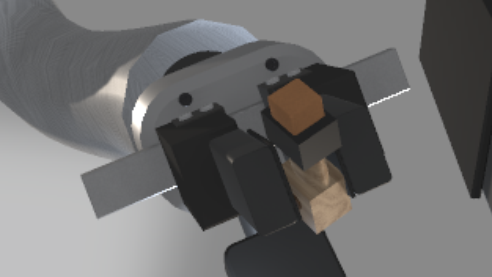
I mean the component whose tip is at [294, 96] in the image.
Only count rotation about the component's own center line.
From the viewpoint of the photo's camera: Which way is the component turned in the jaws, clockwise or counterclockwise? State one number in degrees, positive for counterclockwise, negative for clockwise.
+14

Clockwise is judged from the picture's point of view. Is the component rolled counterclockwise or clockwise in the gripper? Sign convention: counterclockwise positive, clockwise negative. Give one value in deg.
+14

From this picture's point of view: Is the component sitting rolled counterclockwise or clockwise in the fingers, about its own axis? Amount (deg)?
Counterclockwise, 14 degrees

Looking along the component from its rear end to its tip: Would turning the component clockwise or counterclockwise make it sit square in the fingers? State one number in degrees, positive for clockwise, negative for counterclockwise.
-14
